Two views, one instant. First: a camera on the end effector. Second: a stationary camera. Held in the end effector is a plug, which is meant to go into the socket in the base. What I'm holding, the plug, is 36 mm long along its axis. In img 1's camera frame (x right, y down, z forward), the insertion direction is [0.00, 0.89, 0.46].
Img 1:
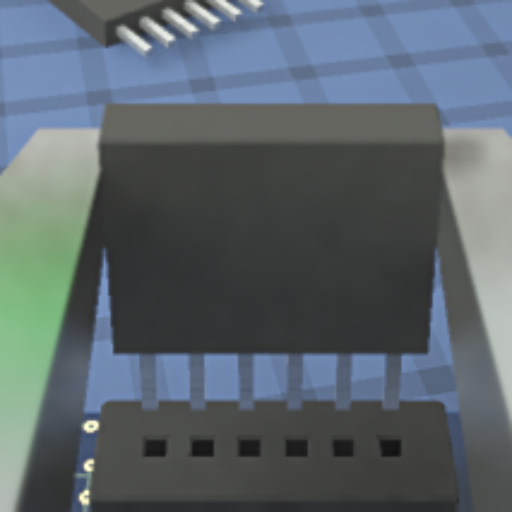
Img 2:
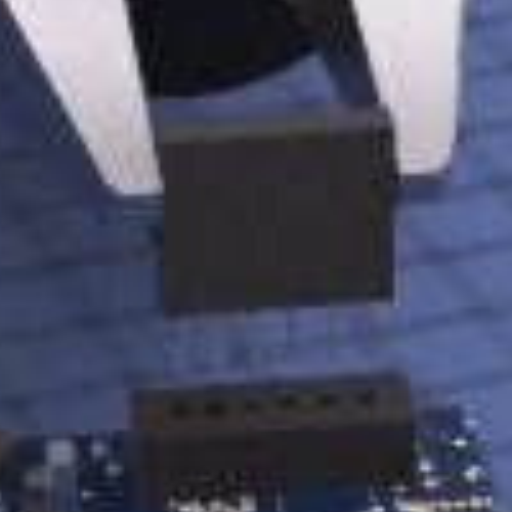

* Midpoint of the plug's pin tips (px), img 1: [270, 403]
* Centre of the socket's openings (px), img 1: [273, 446]
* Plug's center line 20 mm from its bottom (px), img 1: [270, 258]
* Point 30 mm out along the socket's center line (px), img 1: [274, 229]
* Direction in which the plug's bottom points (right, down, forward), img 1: [0.00, 0.89, 0.46]
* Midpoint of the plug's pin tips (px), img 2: [274, 362]
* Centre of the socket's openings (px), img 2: [272, 403]
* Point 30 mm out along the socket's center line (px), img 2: [271, 209]
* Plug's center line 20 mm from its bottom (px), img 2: [274, 233]
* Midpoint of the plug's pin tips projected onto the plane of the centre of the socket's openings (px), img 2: [274, 403]
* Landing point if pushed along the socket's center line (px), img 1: [270, 446]
